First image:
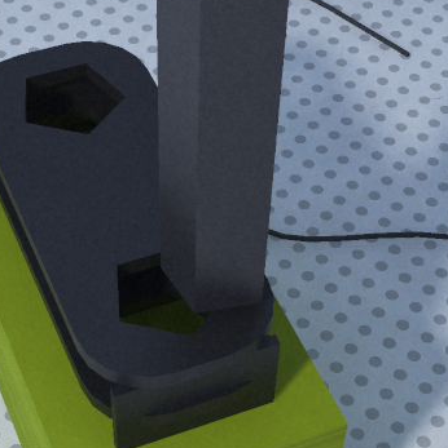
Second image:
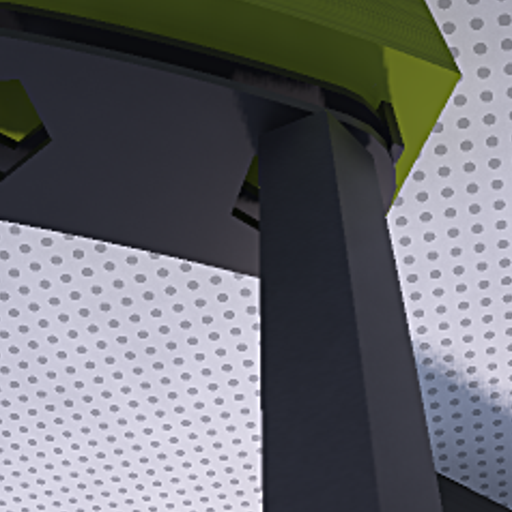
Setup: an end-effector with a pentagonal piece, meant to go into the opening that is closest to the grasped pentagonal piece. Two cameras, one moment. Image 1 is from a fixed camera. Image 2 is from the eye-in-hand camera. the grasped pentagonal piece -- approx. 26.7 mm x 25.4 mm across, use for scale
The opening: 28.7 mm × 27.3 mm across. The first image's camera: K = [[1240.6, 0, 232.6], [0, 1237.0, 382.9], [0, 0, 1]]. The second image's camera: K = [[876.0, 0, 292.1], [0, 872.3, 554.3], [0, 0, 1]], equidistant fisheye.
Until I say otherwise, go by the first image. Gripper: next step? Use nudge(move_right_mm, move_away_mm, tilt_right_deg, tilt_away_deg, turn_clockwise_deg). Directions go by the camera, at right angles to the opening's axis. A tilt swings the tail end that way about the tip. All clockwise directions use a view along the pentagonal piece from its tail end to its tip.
nudge(-11.9, -4.4, 0, 0, 26)
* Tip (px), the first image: [217, 272]
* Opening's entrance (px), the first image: [168, 290]
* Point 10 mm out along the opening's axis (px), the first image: [168, 263]
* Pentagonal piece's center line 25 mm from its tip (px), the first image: [220, 201]
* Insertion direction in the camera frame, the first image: [-0.04, 0.58, 0.82]
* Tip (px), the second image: [312, 161]
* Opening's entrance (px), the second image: [290, 198]
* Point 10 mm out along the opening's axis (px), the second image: [291, 221]
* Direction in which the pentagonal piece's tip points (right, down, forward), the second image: [-0.03, -0.82, 0.57]
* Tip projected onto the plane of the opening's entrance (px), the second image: [311, 157]
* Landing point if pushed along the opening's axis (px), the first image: [217, 277]

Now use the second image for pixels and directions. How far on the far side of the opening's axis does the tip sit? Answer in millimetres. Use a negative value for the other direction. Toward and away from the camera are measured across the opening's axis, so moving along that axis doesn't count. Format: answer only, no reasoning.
-11.3

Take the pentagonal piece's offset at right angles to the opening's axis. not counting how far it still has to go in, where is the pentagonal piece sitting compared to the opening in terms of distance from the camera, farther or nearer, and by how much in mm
nearer, 11.3 mm

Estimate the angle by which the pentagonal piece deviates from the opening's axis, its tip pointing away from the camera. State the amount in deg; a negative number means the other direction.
0.0
